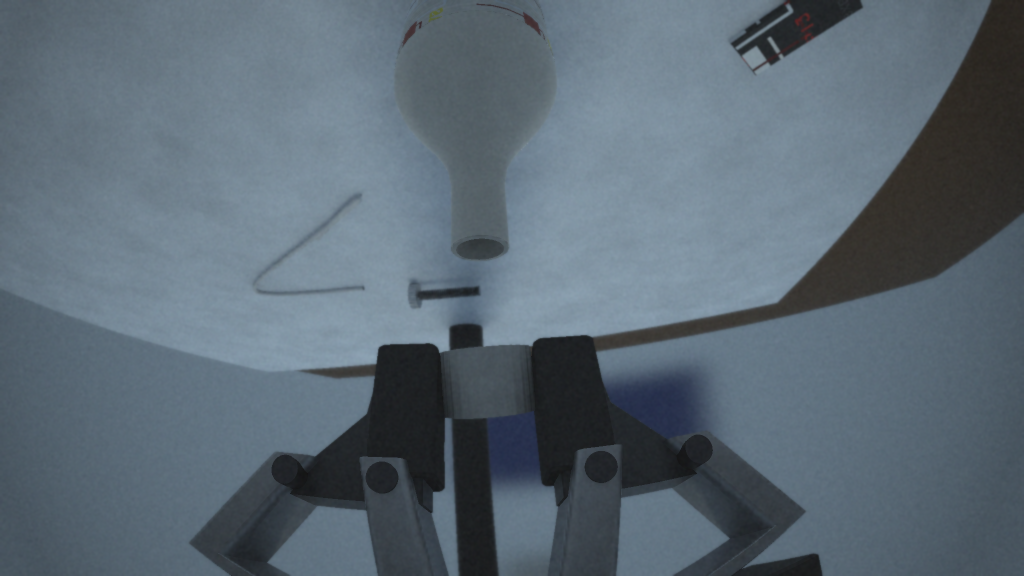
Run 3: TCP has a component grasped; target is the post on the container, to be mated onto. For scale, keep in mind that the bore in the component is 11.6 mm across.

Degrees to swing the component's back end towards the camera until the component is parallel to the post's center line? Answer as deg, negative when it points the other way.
6.4
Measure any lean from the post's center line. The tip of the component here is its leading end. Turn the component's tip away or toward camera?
away
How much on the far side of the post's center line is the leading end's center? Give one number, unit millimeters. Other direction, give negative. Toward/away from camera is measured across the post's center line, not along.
0.1
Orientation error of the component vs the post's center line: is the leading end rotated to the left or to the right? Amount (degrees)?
2.0 degrees left
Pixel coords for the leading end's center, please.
(484, 350)
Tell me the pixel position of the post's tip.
(480, 249)
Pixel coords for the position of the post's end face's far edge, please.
(480, 261)
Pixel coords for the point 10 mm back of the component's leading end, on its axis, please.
(489, 407)
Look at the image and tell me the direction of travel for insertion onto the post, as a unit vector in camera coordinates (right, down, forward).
[-0.06, -0.93, 0.36]
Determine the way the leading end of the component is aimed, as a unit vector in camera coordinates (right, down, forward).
[-0.09, -0.96, 0.25]
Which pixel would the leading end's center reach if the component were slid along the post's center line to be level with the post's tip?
(480, 249)
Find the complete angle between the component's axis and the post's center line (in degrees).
6.7
